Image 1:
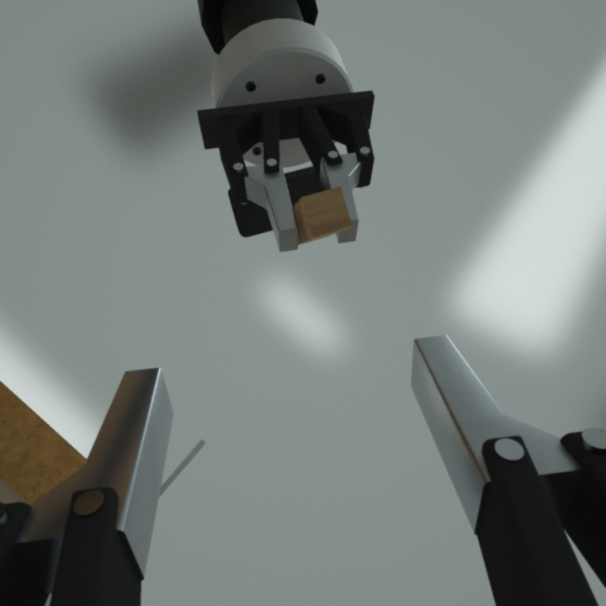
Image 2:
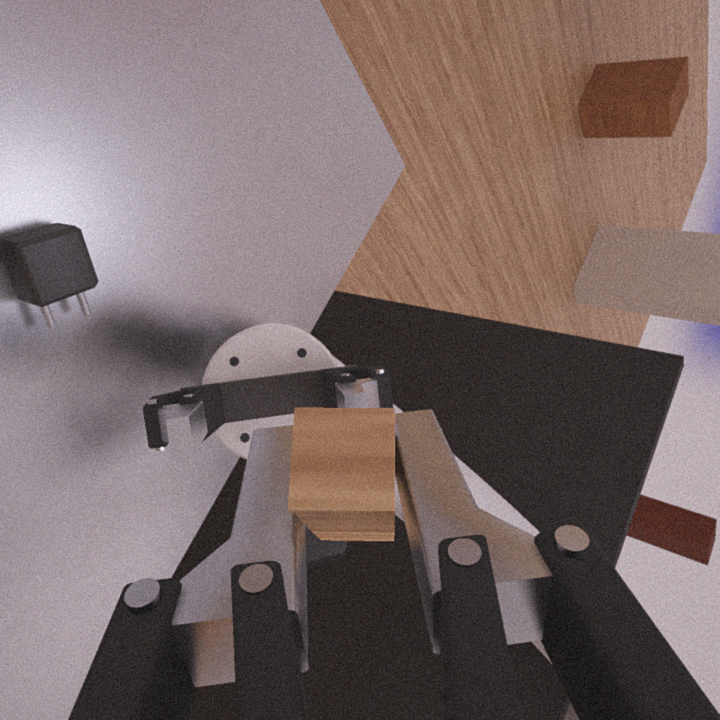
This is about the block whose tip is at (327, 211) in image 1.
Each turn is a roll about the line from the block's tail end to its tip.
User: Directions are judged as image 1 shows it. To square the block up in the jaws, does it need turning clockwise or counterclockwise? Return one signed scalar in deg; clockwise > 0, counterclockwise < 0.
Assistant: 8
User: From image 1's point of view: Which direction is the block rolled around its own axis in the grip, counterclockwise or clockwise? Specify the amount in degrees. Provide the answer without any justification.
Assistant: counterclockwise, 8 degrees
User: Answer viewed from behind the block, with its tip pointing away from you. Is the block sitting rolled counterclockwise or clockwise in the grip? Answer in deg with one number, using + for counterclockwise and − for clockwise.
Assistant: -8
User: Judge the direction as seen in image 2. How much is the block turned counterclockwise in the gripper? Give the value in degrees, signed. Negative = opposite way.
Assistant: -8
